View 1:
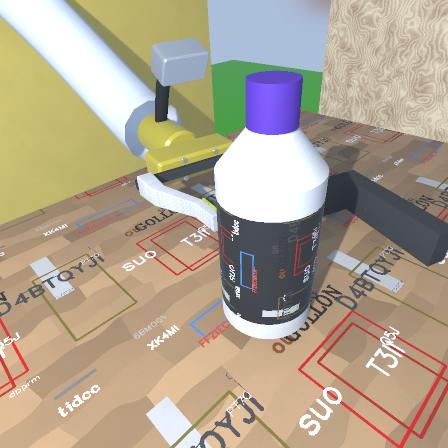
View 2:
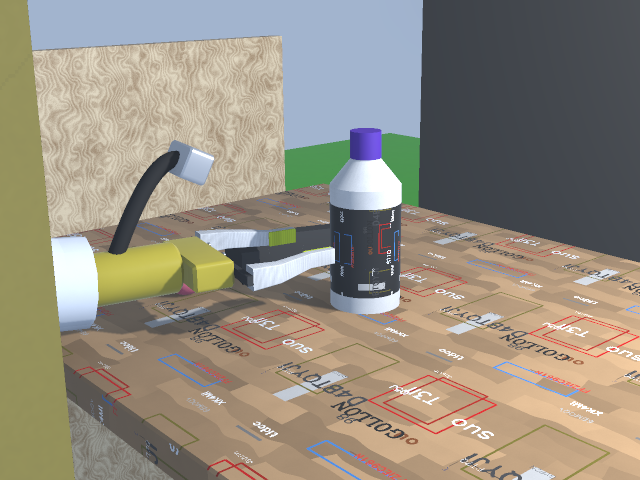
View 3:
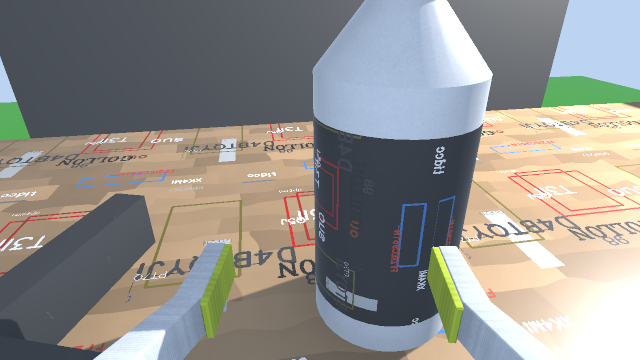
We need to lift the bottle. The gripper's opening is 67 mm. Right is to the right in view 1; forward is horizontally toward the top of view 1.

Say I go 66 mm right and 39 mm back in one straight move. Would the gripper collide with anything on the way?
Yes.
